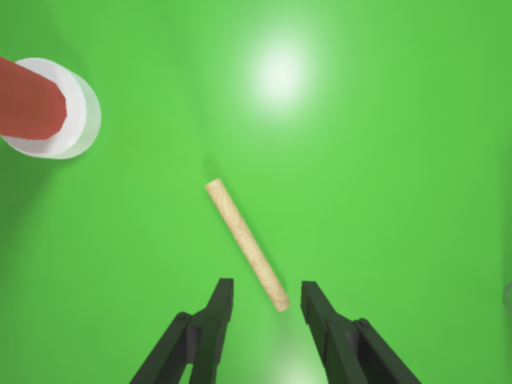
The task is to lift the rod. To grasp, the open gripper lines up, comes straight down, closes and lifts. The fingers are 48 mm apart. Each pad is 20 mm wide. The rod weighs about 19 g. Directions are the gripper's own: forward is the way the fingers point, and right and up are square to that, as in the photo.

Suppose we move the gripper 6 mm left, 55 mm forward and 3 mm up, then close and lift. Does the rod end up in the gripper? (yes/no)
no
